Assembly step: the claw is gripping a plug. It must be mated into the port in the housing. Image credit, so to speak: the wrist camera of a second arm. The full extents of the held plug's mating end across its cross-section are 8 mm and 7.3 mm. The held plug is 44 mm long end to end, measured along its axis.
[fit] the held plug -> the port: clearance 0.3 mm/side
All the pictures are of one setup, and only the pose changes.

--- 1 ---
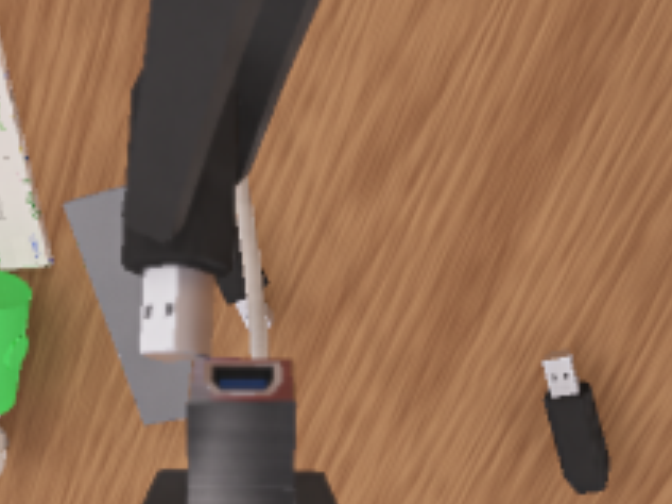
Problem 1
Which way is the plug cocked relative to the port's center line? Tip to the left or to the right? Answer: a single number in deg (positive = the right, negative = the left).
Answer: -2
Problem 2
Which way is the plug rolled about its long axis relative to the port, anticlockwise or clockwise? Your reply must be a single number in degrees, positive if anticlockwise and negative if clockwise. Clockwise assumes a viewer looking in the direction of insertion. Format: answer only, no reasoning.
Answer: -34
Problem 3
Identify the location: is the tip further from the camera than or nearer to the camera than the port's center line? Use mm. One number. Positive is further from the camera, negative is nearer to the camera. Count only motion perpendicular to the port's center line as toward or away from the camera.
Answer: 0.8
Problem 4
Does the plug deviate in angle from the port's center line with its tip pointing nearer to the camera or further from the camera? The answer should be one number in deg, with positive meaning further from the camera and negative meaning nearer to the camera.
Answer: -34
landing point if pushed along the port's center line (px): (172, 375)

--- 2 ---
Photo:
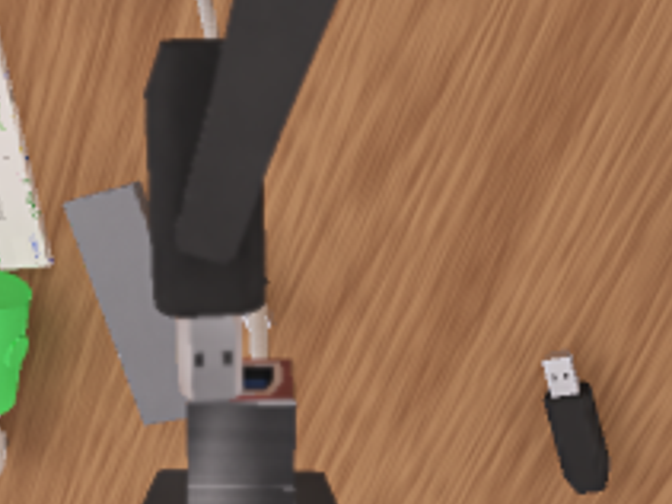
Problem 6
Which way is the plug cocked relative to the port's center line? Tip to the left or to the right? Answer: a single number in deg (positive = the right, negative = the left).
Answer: 2
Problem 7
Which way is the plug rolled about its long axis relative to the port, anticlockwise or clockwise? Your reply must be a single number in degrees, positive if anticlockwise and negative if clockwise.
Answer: 8
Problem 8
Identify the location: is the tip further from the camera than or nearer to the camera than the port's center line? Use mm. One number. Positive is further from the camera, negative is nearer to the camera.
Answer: -9.5
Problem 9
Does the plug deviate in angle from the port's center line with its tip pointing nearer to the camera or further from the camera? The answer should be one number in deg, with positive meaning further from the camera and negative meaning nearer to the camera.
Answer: -4
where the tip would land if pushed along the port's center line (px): (211, 410)

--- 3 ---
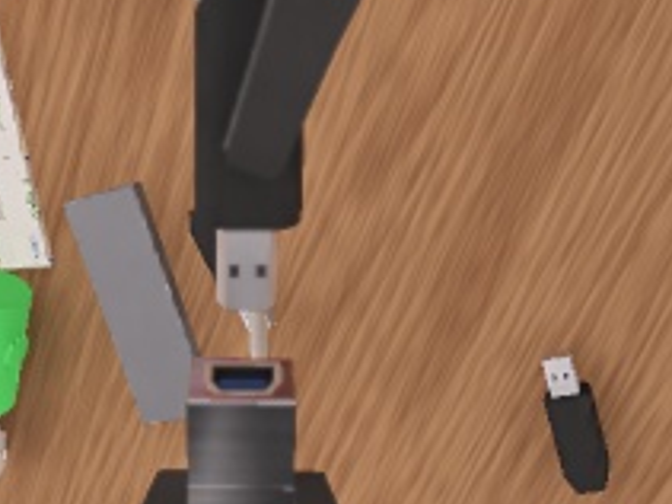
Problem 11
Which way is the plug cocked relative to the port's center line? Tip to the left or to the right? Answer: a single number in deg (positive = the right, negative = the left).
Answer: 0
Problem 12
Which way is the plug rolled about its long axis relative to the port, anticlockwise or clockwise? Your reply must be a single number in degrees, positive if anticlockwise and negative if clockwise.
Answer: 2
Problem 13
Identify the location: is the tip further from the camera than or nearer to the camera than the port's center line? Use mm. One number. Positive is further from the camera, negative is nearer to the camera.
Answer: 1.7
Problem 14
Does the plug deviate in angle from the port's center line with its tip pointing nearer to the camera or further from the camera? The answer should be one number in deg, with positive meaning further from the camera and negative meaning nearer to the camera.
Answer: 0
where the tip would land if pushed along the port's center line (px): (244, 373)

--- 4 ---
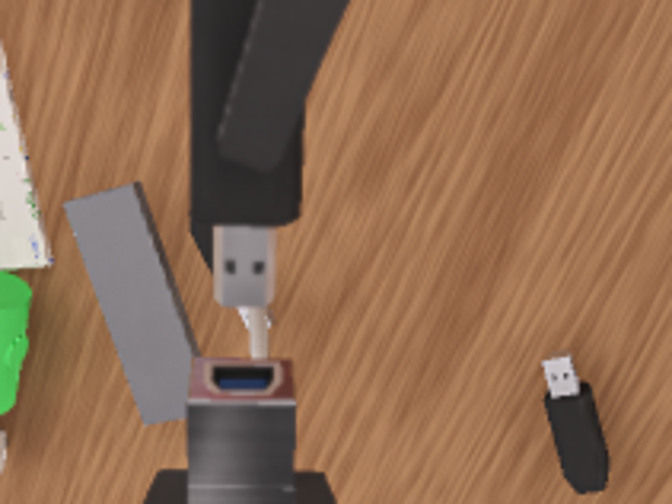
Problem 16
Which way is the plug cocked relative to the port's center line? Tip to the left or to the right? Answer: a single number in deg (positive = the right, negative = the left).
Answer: 0
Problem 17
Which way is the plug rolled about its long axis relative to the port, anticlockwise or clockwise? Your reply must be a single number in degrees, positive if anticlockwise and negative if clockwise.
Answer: 0
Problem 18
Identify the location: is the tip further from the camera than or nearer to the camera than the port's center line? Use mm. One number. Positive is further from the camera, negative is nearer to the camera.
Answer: -4.0
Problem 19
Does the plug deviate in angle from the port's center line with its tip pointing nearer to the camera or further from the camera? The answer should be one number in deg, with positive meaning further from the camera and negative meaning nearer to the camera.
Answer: 3
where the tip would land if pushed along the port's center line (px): (242, 391)

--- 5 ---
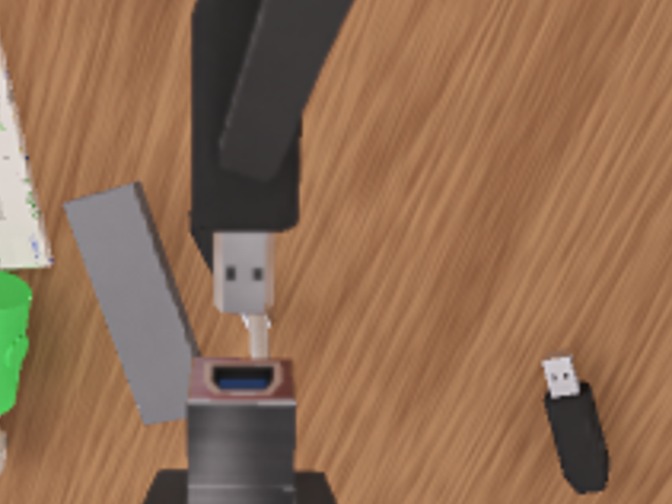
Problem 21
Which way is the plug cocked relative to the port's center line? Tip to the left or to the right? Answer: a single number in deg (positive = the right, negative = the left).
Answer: 0
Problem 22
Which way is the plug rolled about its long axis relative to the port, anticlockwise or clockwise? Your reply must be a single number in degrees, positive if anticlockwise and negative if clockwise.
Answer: 0
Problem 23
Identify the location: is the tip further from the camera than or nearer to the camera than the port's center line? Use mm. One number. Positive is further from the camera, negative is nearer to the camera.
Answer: 0.0
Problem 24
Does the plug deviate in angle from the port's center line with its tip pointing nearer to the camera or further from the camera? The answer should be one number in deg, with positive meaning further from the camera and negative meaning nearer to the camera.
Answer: 0
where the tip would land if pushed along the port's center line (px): (242, 378)

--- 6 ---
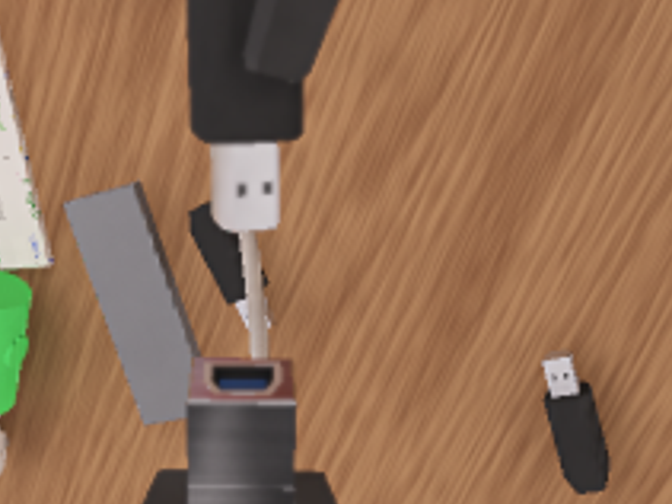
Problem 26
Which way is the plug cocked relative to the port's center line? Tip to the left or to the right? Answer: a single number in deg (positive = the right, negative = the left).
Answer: 2
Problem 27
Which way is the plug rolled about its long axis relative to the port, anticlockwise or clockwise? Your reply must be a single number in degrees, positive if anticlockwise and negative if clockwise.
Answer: 15
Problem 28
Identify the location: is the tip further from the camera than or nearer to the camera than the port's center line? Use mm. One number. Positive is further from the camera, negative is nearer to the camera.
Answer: 3.6
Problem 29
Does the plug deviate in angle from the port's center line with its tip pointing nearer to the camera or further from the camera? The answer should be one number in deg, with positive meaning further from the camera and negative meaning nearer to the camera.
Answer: -3
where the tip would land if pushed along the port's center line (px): (245, 367)

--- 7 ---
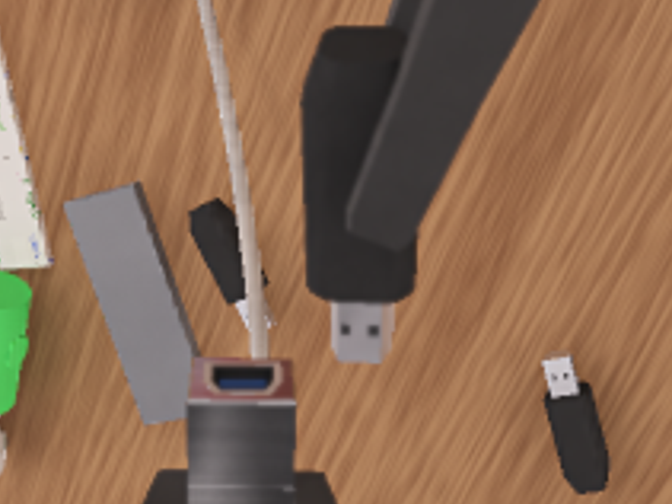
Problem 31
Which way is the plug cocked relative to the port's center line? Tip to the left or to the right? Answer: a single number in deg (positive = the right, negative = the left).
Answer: 3
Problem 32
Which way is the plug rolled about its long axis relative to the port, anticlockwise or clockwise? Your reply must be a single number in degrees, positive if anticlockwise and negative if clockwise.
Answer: -8
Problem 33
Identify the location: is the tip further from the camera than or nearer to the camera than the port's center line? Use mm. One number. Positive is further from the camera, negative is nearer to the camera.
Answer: -2.0
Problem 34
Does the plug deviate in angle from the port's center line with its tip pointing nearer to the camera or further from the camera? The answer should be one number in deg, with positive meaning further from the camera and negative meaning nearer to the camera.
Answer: 17
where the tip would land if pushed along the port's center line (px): (358, 389)

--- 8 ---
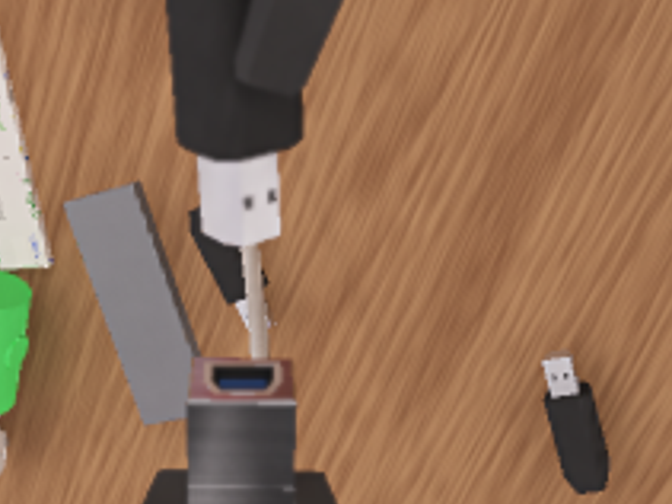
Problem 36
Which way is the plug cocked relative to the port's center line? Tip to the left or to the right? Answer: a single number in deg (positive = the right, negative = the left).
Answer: 4
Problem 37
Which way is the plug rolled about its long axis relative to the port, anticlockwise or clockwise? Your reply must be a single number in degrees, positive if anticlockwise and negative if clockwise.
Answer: 36
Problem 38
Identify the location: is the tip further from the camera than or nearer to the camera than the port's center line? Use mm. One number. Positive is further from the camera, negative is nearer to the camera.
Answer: -5.1
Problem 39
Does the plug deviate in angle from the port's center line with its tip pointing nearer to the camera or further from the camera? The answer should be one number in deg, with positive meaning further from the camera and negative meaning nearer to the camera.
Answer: 4
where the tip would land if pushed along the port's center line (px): (242, 394)
